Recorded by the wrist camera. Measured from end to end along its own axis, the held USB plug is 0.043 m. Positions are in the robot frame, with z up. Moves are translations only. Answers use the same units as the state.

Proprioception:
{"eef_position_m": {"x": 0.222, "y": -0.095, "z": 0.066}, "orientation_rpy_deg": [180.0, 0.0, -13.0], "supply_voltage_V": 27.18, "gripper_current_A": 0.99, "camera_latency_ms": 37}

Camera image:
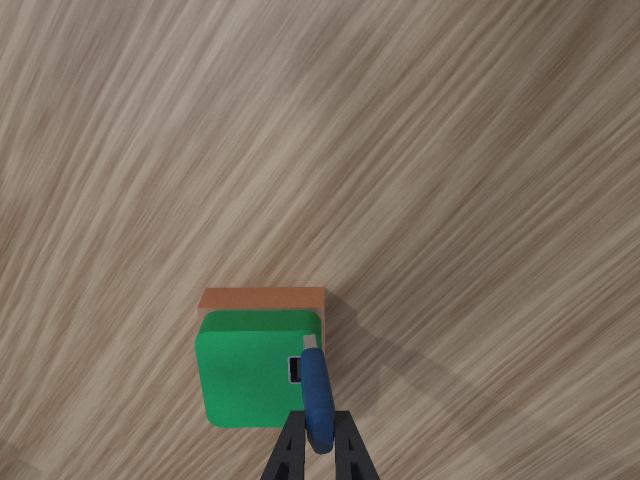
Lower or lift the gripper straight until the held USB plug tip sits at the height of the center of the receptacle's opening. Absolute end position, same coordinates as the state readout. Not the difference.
{"x": 0.222, "y": -0.095, "z": 0.062}
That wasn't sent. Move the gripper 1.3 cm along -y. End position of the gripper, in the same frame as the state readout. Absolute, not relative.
{"x": 0.222, "y": -0.108, "z": 0.066}
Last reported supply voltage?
27.18 V
